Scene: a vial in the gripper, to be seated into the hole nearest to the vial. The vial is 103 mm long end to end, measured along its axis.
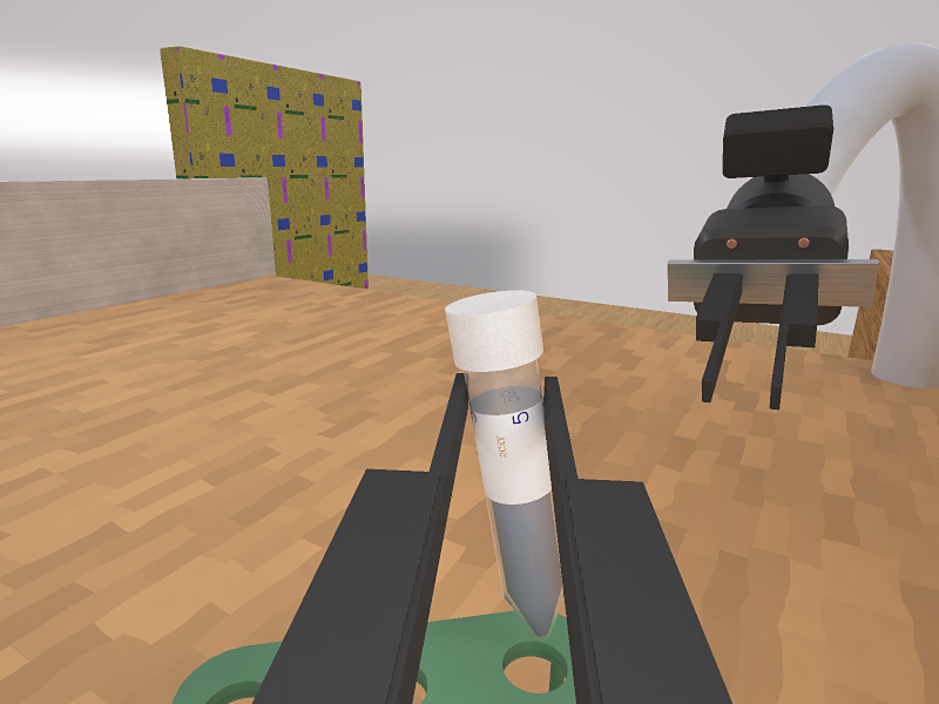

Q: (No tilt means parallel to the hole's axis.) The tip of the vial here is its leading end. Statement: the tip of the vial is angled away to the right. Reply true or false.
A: true
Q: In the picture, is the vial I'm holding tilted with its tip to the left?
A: No
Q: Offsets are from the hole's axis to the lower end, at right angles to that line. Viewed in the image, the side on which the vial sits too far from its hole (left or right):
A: Right
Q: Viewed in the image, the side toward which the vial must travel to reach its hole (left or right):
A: Left
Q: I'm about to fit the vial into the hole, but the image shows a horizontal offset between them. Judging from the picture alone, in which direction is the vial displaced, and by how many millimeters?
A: Right, 1.5 mm.
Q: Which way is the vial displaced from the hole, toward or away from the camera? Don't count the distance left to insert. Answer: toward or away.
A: away
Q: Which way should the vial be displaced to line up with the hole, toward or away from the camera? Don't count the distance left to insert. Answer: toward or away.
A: toward
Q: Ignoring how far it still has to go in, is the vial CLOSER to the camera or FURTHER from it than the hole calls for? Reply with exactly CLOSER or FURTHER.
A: FURTHER
